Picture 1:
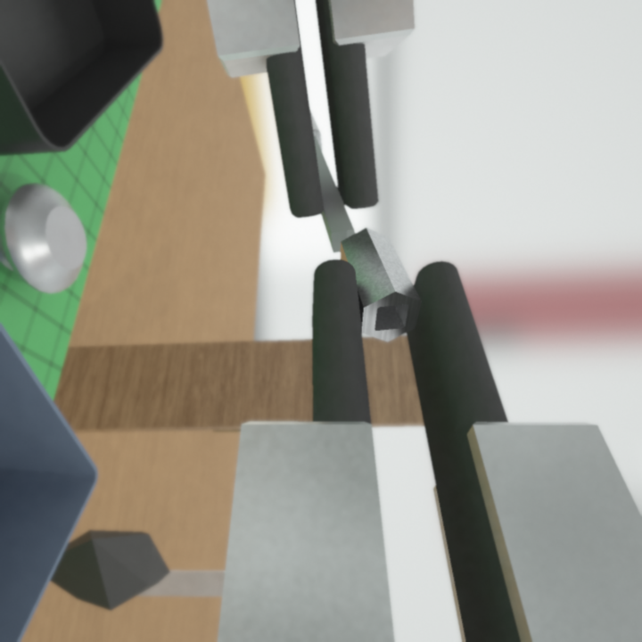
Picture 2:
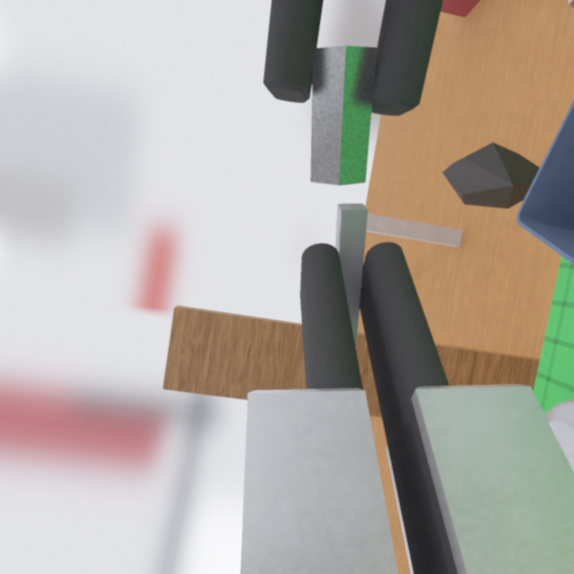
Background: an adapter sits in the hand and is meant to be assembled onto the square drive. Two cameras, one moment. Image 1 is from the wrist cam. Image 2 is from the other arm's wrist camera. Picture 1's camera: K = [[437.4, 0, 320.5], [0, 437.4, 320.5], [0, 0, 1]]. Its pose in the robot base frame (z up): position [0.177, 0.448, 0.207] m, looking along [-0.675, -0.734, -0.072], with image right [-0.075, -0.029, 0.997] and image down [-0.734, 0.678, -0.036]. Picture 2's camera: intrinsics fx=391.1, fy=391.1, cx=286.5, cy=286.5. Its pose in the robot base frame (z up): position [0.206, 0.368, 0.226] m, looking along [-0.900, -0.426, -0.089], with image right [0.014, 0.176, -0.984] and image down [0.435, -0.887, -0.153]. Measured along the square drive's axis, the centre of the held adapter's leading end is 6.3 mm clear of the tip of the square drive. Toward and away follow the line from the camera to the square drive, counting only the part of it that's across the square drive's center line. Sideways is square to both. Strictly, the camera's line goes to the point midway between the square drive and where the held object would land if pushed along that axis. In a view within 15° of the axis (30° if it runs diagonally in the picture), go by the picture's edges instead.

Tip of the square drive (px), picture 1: (343, 241)
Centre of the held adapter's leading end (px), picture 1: (363, 251)
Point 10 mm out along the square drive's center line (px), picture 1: (351, 262)
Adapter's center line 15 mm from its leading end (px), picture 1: (378, 286)
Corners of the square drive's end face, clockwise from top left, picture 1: (331, 232), (354, 229), (355, 249), (332, 253)
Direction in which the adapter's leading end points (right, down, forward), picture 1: [-0.15, -0.66, 0.74]
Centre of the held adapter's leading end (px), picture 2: (337, 180)
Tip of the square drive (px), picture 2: (352, 206)
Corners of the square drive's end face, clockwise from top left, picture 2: (337, 203), (362, 203), (368, 209), (341, 210)
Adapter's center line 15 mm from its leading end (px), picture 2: (340, 108)
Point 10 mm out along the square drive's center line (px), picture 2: (355, 163)
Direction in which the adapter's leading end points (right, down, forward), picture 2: [0.01, 0.90, 0.44]
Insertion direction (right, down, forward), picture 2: [0.01, 0.90, 0.44]
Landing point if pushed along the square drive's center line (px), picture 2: (335, 207)
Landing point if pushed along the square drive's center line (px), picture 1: (358, 238)

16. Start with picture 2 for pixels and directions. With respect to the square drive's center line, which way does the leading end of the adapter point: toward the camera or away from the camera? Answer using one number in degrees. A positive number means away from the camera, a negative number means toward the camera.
0

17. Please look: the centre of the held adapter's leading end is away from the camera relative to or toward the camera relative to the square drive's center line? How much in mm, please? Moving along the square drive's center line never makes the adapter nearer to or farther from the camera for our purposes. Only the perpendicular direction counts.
1 mm toward

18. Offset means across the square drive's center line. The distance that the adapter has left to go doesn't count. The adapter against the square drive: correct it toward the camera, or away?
away

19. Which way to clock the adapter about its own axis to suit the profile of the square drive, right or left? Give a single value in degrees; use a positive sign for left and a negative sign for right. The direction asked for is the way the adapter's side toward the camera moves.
-6

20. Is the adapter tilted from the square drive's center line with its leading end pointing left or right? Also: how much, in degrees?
0 degrees
